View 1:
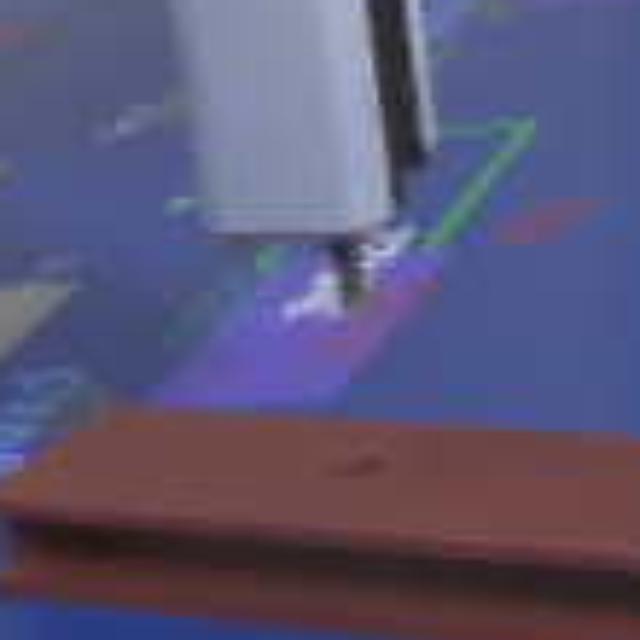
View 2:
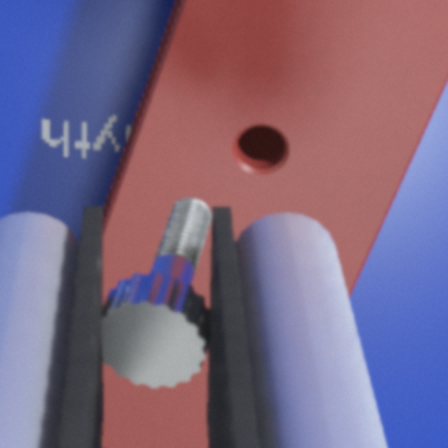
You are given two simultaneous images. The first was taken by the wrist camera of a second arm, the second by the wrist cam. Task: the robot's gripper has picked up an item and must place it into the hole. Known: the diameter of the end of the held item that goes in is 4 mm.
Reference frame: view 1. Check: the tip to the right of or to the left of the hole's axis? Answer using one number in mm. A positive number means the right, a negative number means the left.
3.4

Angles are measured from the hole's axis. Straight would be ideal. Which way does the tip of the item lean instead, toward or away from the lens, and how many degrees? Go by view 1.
Toward the lens, 9°

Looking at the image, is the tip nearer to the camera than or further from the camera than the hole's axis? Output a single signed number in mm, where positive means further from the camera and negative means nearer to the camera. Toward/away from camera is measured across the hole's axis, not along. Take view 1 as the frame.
5.5
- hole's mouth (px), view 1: (356, 465)
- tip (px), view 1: (357, 310)
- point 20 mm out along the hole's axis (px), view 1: (324, 297)
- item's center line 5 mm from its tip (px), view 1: (347, 268)
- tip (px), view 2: (191, 213)
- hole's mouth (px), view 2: (261, 149)
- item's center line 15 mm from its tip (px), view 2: (158, 316)
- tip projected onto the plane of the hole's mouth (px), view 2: (201, 135)
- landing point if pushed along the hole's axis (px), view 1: (382, 443)
